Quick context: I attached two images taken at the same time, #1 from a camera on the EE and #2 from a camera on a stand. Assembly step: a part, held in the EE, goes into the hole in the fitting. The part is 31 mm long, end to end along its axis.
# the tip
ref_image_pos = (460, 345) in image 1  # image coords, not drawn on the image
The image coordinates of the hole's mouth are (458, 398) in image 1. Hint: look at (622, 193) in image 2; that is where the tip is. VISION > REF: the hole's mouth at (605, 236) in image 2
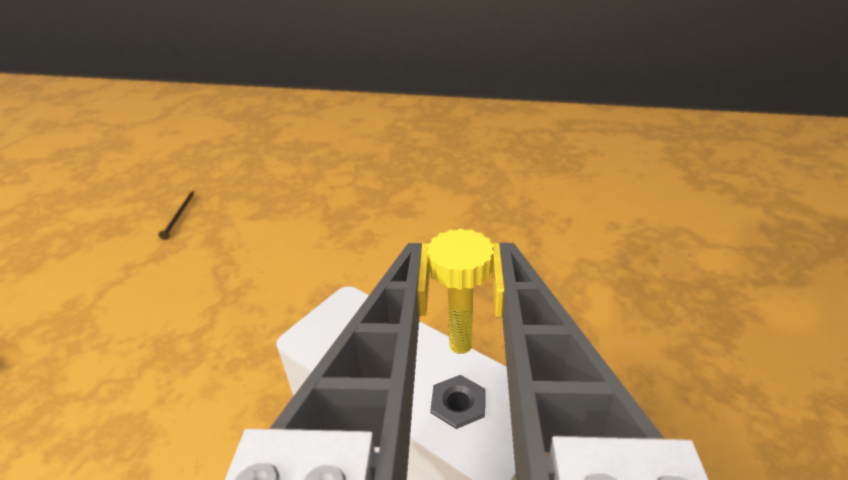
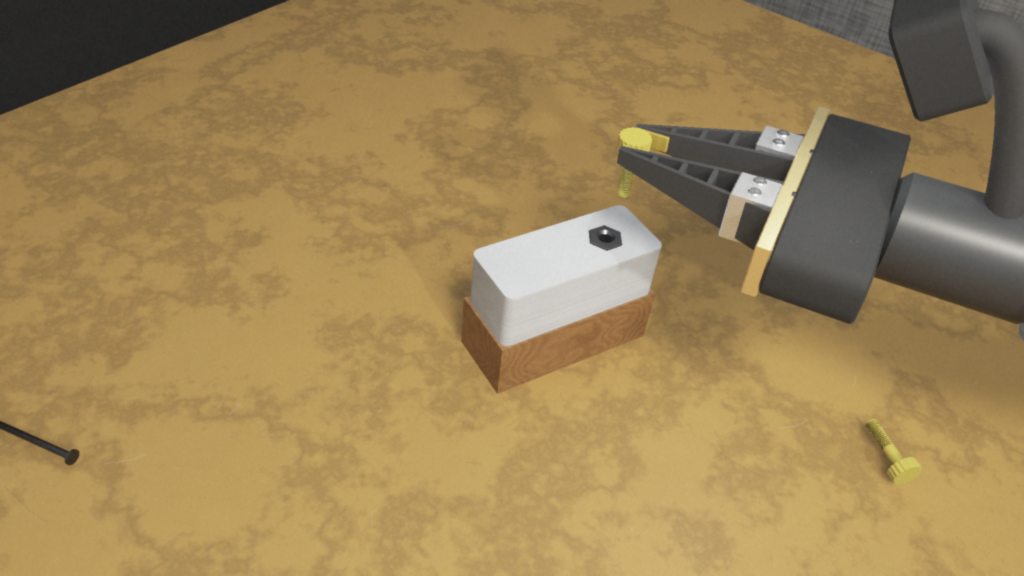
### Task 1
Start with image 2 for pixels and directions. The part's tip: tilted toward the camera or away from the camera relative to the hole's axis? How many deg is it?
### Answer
0 degrees

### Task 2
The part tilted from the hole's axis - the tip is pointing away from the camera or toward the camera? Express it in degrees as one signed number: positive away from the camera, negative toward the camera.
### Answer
0

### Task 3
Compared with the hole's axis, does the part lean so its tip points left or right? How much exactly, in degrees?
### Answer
0 degrees
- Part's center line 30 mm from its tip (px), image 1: (460, 253)
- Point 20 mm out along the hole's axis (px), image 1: (457, 353)
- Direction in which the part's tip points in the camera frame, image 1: [0.05, 0.80, 0.60]
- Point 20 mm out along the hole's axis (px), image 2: (612, 203)
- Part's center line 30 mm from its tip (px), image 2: (635, 139)
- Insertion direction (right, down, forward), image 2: [-0.09, 0.72, 0.69]
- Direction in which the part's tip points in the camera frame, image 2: [-0.09, 0.72, 0.69]
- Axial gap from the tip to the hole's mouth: 27 mm
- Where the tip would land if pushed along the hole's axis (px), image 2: (613, 238)
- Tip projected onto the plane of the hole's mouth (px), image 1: (460, 409)
